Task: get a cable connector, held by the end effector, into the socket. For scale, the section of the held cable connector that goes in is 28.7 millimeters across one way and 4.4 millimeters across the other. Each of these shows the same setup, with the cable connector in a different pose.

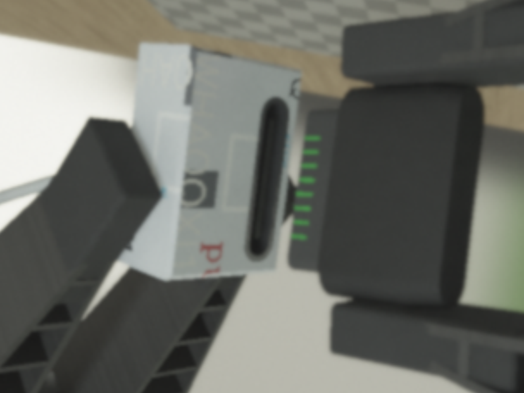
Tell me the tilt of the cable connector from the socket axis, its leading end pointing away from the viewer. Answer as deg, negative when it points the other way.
-3.2
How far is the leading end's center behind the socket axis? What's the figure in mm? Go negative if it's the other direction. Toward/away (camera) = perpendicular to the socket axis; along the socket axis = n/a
-2
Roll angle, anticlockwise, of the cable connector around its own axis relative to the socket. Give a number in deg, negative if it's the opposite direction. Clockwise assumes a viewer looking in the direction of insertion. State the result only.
-8.6
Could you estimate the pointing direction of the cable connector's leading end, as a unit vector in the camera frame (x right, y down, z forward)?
[-0.80, -0.05, 0.60]
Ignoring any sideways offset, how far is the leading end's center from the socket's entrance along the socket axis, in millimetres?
12 mm

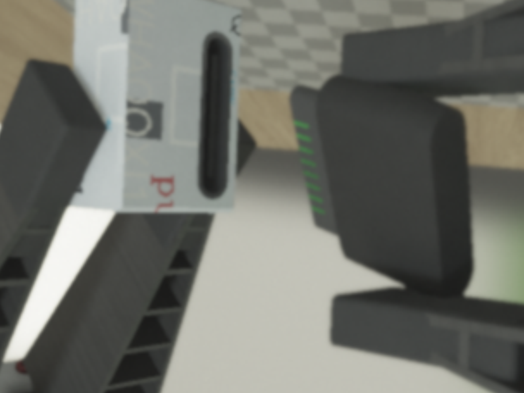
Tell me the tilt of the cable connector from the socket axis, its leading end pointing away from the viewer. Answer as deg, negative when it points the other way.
1.9
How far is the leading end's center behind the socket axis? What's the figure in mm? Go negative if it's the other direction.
4
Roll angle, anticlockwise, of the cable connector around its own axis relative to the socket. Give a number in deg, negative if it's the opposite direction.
30.8
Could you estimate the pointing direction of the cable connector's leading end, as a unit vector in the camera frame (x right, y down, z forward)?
[-0.72, -0.29, 0.63]
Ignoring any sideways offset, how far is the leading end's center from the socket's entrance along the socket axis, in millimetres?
20 mm

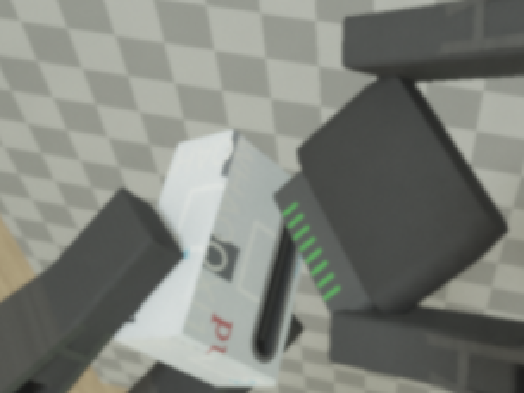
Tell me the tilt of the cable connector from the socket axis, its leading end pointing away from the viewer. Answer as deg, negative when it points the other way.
-6.8
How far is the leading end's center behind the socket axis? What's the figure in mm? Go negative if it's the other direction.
-7
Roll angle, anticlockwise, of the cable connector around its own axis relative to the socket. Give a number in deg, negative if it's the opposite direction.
20.1
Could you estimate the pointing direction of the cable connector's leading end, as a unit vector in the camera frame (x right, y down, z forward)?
[-0.72, 0.59, 0.37]
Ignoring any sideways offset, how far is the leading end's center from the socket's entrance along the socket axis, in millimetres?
13 mm

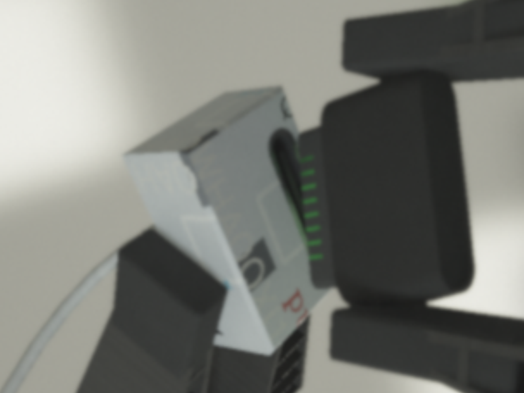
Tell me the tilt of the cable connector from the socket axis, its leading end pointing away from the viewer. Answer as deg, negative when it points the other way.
8.5
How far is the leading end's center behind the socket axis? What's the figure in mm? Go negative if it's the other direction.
-2
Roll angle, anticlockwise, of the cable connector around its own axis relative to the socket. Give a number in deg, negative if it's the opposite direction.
-30.9
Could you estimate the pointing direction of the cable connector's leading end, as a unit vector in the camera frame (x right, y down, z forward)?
[-0.67, 0.14, 0.73]
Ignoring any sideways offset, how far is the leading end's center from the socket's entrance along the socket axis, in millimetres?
4 mm

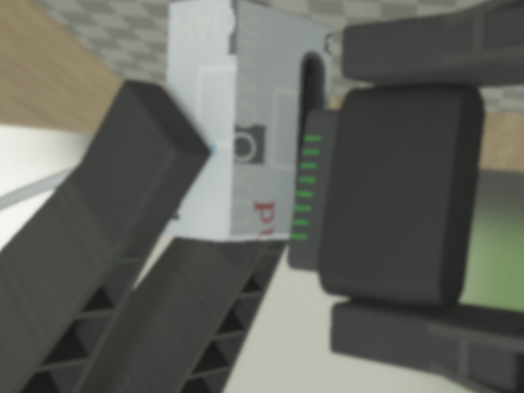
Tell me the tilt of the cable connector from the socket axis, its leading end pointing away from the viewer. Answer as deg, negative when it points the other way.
0.0
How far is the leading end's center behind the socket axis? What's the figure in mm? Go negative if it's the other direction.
-5
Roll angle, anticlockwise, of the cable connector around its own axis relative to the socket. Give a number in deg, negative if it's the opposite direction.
-9.3
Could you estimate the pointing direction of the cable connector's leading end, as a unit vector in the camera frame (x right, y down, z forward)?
[-0.80, -0.05, 0.60]
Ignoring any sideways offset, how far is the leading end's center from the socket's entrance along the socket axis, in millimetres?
3 mm

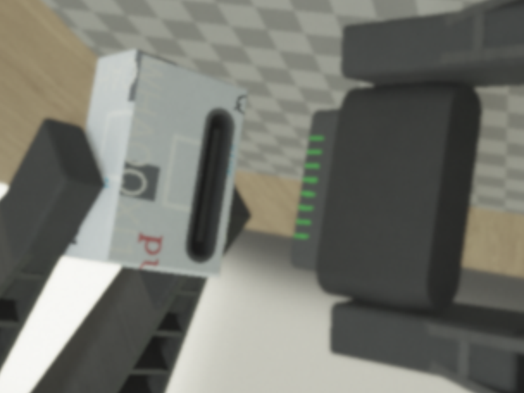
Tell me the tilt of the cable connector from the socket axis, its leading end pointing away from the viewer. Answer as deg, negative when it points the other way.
-1.6
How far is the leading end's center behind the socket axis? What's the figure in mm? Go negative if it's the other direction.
2
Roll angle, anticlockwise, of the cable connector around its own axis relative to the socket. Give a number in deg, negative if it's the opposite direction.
0.4
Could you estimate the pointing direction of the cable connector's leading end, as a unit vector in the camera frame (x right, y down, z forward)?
[-0.73, -0.05, 0.68]
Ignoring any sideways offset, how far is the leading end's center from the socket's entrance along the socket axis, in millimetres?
27 mm

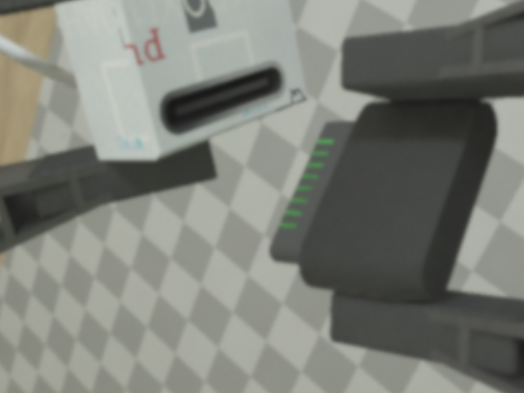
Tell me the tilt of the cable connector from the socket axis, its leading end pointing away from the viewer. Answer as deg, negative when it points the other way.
0.0
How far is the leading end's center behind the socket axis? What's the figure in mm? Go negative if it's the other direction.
6
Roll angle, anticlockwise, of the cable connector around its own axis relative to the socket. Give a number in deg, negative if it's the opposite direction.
37.6
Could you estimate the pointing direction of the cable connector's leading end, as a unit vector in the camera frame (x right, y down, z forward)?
[-0.80, -0.05, 0.60]
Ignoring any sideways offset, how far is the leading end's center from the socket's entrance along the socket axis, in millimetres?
12 mm

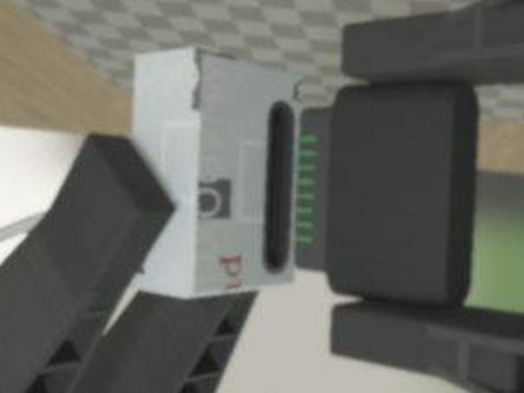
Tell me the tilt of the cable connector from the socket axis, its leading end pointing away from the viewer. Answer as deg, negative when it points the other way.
0.0
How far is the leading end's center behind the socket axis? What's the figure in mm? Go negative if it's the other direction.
0
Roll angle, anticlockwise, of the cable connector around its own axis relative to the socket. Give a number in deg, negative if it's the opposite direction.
0.0
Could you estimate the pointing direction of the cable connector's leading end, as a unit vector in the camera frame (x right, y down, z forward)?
[-0.80, -0.05, 0.60]
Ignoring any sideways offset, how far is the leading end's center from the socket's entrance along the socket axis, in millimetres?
6 mm
